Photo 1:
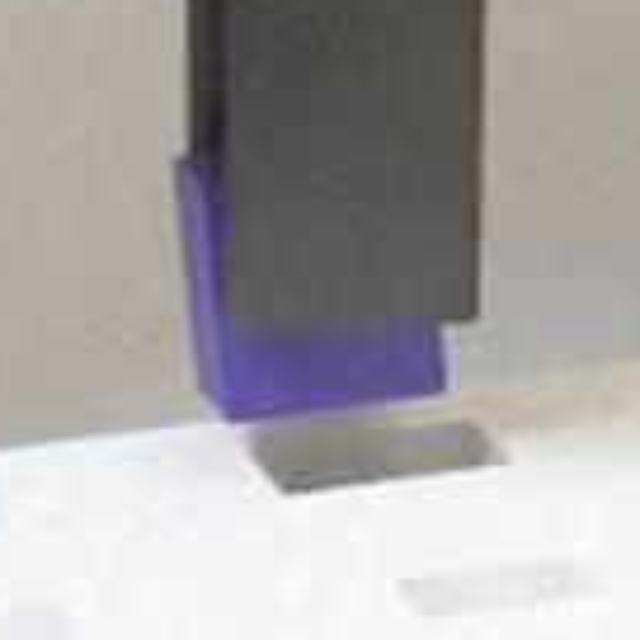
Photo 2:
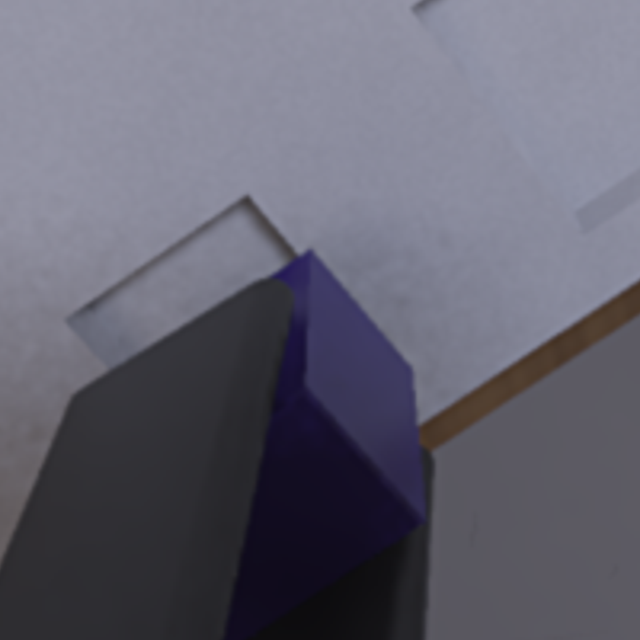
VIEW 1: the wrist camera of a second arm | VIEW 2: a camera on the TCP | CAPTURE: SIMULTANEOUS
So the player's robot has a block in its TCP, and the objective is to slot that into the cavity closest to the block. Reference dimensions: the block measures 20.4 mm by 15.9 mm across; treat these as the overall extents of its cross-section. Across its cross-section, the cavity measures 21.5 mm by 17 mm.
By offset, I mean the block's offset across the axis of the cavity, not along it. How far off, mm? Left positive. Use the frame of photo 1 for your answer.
4.8 mm
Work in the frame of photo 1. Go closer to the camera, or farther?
Closer.
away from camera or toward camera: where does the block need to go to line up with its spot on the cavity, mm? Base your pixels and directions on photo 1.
toward camera, 4.2 mm
